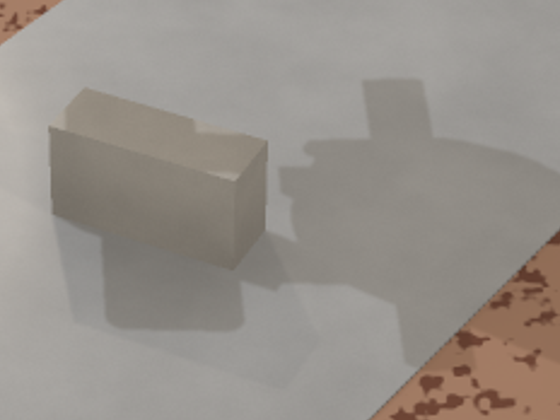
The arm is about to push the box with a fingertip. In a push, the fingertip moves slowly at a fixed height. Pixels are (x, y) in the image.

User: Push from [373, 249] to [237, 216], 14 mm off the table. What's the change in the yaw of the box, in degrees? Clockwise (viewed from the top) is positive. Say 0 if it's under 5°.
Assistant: 0
